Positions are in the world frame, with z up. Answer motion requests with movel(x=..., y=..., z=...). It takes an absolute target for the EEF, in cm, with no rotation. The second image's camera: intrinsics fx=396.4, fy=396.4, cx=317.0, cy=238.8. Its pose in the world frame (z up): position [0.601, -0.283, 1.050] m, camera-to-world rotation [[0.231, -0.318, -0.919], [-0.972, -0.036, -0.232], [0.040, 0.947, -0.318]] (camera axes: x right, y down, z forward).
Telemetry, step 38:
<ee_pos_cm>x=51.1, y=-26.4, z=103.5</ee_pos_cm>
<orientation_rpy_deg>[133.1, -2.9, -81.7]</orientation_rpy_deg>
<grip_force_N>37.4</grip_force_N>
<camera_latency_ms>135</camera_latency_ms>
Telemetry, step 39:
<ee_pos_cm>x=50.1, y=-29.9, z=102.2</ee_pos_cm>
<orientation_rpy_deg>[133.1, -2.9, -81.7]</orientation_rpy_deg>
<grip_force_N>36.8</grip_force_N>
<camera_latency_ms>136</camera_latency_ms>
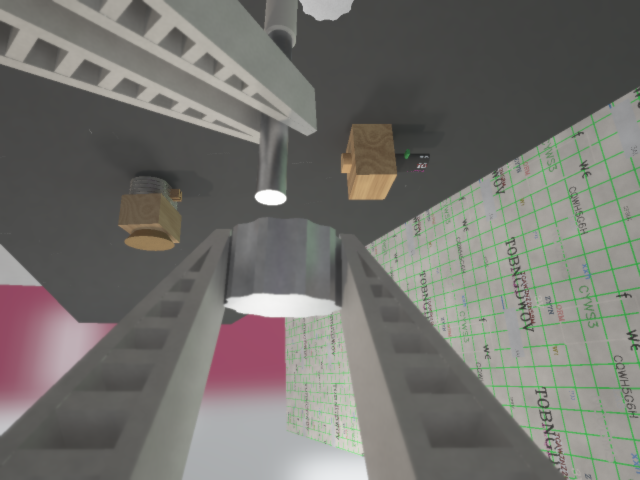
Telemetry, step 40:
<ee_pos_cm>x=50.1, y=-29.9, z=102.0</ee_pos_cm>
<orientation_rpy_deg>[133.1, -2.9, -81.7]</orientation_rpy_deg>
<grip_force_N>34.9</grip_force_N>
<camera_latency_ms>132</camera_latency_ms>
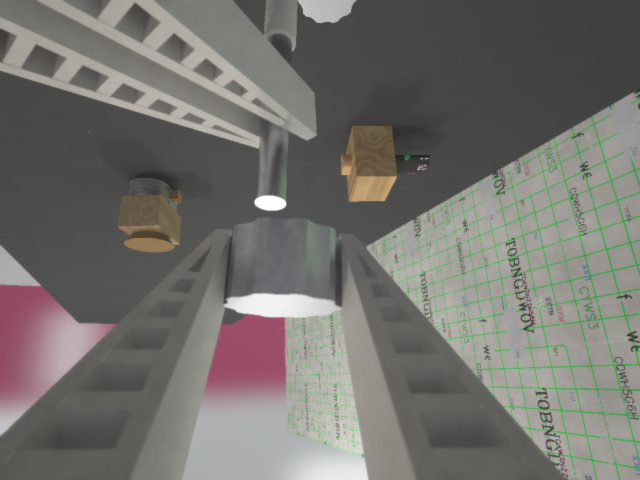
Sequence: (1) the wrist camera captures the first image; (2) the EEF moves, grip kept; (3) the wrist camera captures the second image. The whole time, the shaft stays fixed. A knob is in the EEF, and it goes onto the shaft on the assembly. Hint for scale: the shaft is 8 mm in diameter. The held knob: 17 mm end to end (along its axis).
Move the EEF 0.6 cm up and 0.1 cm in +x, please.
movel(x=50.2, y=-29.9, z=102.6)
